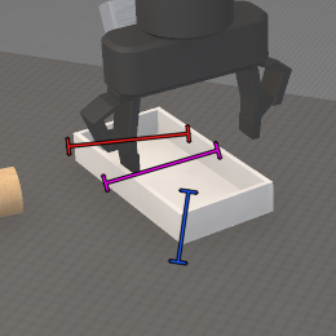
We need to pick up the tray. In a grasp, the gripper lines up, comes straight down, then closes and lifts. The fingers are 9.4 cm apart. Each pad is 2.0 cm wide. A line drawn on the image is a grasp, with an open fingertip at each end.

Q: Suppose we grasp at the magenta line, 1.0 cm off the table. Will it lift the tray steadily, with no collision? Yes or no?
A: Yes
